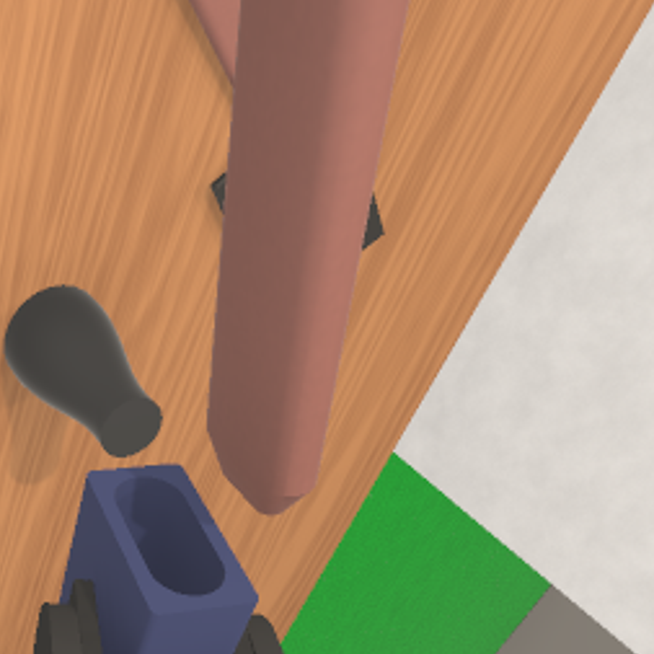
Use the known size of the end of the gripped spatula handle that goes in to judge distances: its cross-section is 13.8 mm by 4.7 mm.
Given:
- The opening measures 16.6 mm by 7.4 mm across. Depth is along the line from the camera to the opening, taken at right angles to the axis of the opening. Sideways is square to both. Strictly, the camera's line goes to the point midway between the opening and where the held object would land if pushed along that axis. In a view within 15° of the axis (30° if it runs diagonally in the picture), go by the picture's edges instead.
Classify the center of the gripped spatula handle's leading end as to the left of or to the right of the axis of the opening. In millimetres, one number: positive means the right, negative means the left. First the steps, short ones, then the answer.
Leading end at (253, 488), opening at (167, 532)
Gap along the axis ≈ 6.3 mm
Pushed straight in, it lands at (233, 538)
Its miss has a component of 63.5 px to the right
Scale that way ≈ 10.64 px/mm
Offset = 63.5 / 10.64 = 6.0 mm
So: 6.0

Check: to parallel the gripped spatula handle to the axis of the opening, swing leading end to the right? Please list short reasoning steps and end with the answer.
Leading end at (253, 488)
30 mm back along its center line: (301, 127)
If it were straight, that would be at (397, 138)
The difference has a component of 94.3 px to the left
At about 15.56 px/mm, that's 94.3 / 15.56 = 6.1 mm
Its rear end leans asin(6.1 / 30) = 12° that way, so its leading end points to the right
So: no

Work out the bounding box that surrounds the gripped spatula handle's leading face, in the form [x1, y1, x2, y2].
[223, 464, 285, 515]

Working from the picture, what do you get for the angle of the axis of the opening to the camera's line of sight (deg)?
49 degrees

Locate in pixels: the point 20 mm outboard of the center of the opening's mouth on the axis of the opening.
(228, 348)
